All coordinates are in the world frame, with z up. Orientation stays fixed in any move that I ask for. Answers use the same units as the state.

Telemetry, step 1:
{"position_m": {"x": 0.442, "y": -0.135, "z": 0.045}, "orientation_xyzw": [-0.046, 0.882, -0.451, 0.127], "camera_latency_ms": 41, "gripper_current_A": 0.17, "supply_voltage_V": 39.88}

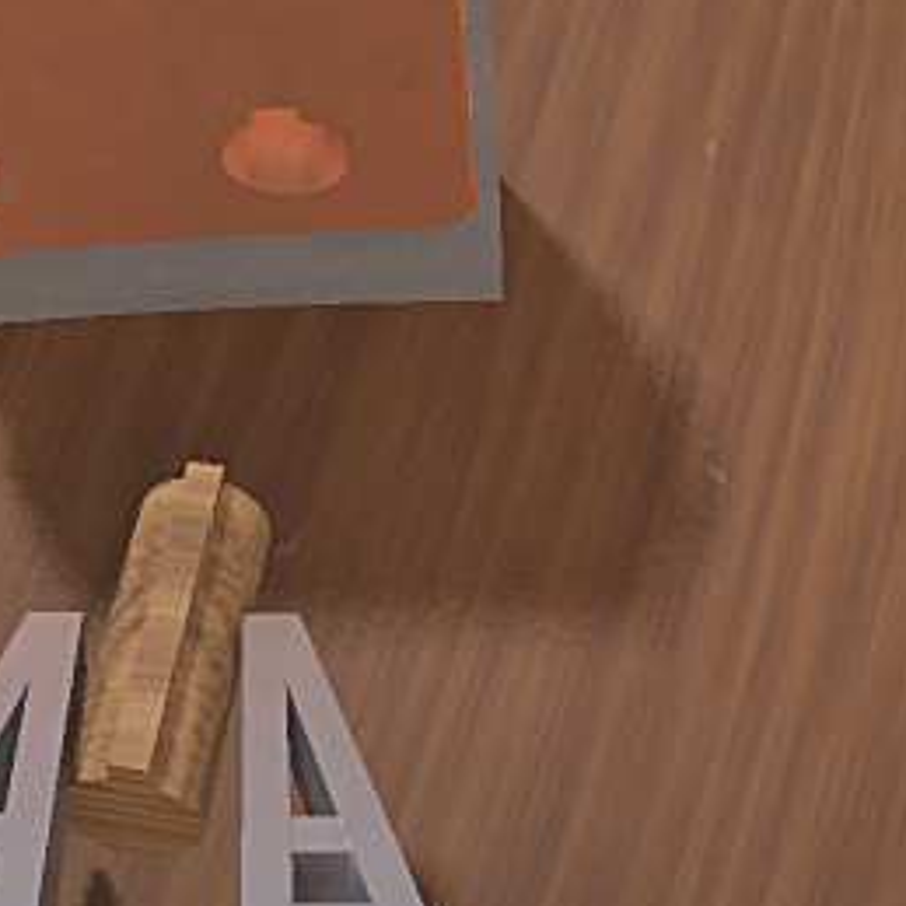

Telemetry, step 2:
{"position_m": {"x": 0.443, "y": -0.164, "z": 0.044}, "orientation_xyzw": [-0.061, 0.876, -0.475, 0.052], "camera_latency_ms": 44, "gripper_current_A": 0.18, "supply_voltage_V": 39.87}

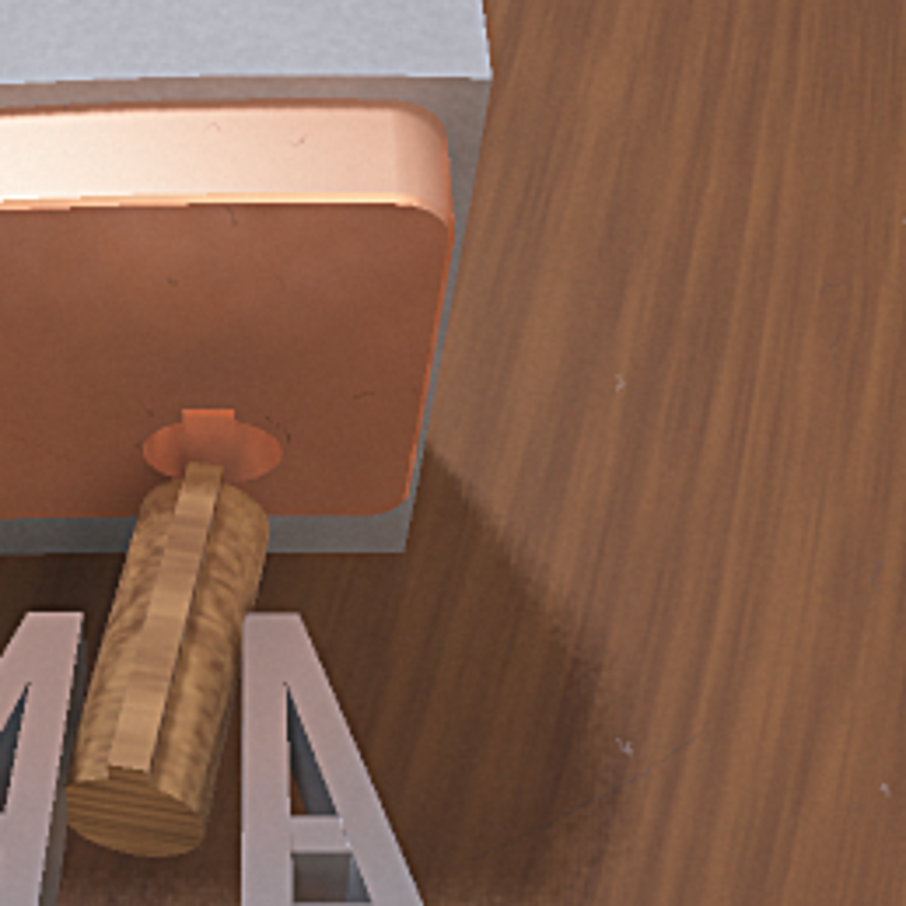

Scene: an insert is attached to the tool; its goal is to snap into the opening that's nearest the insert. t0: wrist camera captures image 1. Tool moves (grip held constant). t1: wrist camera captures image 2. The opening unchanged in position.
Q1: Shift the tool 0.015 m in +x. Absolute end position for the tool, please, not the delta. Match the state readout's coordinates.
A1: {"x": 0.458, "y": -0.164, "z": 0.044}
